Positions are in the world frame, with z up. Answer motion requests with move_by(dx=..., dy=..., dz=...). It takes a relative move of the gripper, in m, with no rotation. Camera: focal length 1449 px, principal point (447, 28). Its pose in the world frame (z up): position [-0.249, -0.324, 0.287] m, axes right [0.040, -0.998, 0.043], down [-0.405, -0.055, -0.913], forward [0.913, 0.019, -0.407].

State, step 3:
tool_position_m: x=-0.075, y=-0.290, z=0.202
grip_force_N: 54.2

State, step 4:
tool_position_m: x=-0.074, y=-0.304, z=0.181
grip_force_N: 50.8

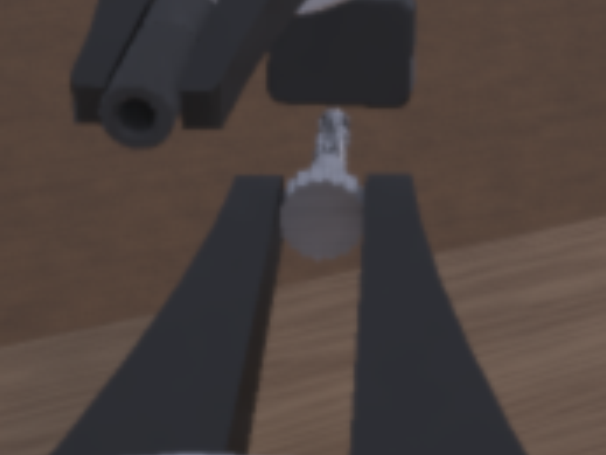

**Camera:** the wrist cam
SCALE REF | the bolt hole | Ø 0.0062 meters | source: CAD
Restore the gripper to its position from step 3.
move_by(dx=-0.001, dy=0.014, dz=0.021)

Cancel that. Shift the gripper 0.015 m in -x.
move_by(dx=-0.015, dy=0.000, dz=0.000)
